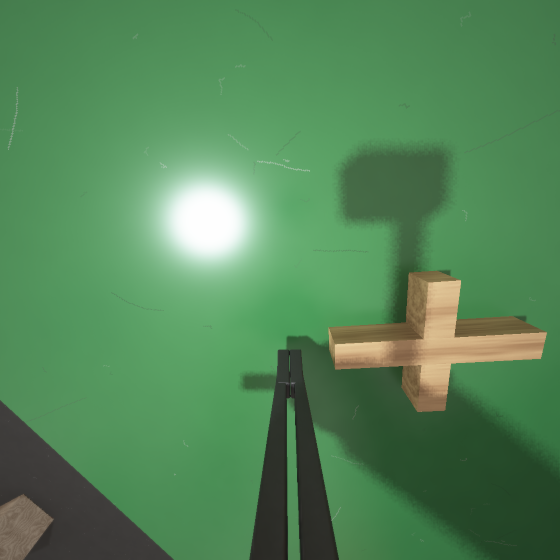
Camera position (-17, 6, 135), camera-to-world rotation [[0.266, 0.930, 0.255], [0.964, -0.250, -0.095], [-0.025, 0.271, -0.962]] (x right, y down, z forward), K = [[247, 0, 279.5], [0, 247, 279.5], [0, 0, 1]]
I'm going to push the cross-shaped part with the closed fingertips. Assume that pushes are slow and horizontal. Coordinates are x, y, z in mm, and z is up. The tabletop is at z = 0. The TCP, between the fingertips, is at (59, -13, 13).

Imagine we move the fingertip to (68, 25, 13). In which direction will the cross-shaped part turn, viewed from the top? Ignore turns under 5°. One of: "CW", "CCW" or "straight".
straight
